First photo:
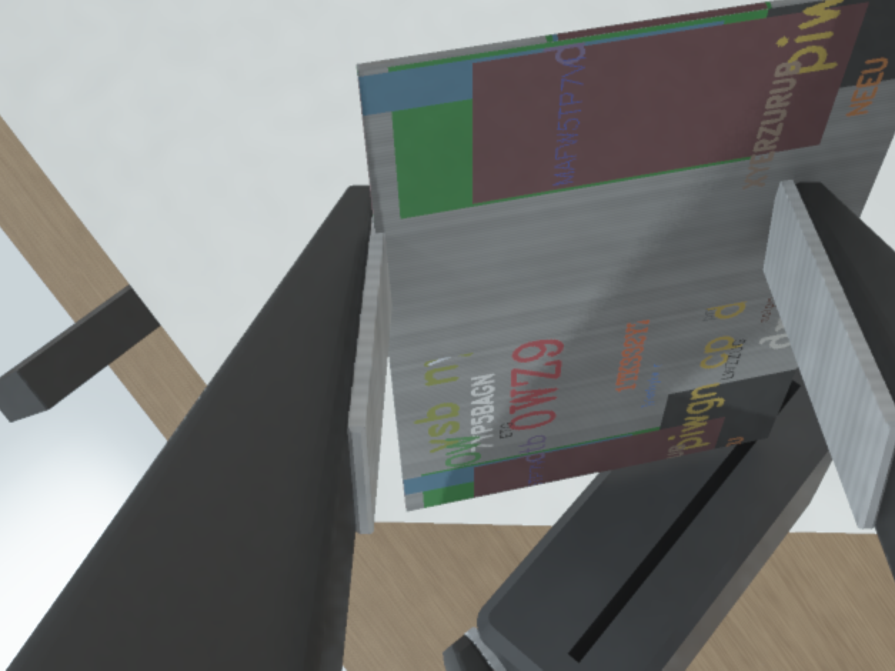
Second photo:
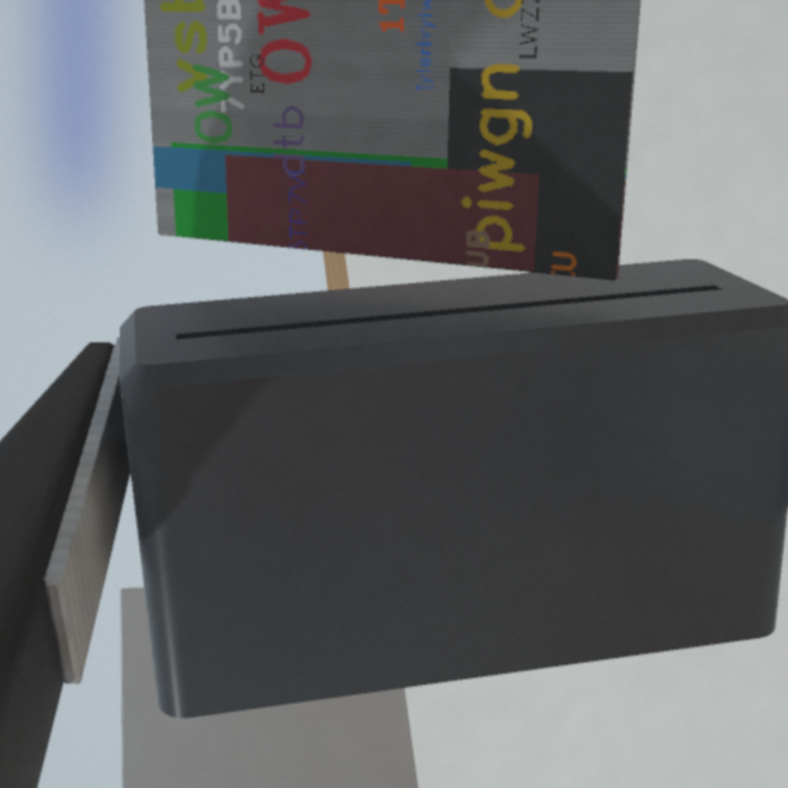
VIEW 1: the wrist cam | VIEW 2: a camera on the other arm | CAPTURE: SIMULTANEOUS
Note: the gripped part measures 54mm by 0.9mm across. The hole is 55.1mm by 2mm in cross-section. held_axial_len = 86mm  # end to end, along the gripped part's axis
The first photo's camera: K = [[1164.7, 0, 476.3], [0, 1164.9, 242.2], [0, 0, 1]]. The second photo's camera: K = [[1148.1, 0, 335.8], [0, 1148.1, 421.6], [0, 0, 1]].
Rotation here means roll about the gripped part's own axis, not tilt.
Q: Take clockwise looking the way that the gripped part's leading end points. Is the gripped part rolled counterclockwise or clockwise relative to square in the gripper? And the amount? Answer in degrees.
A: 12° counterclockwise

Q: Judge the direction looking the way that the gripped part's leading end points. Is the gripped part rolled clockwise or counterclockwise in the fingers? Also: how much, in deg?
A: 12° counterclockwise

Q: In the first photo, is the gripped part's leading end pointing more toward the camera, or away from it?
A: away

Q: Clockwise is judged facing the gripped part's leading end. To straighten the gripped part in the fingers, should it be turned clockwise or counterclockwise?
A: counterclockwise

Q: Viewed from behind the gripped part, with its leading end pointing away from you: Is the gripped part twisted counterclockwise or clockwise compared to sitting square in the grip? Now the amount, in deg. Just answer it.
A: 12° counterclockwise
